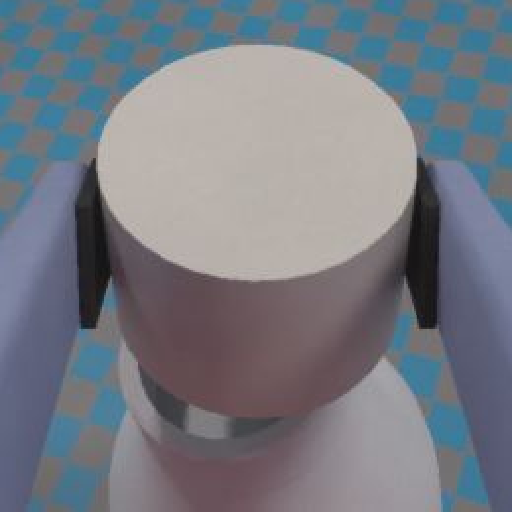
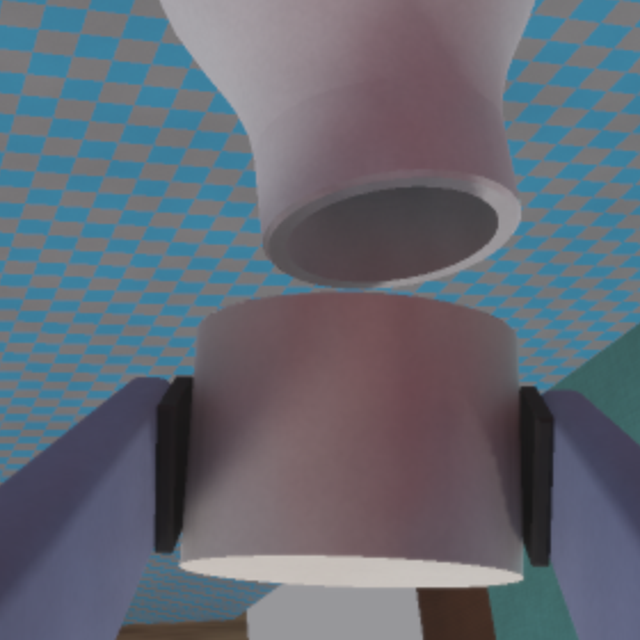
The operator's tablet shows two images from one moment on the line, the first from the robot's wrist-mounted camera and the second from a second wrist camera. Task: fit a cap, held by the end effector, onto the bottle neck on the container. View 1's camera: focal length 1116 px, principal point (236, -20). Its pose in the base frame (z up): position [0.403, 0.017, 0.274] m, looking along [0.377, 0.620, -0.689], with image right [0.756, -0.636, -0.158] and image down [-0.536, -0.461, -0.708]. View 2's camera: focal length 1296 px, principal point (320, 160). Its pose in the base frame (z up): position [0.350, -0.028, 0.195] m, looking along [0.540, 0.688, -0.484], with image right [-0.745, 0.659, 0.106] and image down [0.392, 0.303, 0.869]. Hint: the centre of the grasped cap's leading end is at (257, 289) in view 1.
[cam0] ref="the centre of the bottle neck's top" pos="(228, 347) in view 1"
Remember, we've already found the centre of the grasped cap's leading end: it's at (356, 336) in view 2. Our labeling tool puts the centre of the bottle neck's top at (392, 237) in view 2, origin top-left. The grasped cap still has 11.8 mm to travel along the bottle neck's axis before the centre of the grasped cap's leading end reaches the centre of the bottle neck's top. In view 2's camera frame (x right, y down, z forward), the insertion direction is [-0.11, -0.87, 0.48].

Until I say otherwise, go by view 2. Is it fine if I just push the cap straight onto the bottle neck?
Not yet. Tilt the cap's tail end 9° to the right and 6° nearer to the camera, pivoting on its leading end. Move the cap 6.1 mm to the right and 1.5 mm nearer to the camera. Then push it straight on.
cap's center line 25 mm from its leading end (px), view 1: (256, 163)
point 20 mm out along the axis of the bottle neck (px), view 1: (203, 273)
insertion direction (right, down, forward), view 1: [0.16, 0.71, 0.69]
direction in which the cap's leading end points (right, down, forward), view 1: [0.01, 0.79, 0.61]
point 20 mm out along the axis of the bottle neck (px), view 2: (415, 390)
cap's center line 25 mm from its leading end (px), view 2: (351, 550)
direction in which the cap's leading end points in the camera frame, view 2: [0.04, -0.92, 0.38]
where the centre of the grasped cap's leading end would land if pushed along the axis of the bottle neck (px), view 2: (345, 249)
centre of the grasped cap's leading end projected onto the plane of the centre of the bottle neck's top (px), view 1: (269, 331)
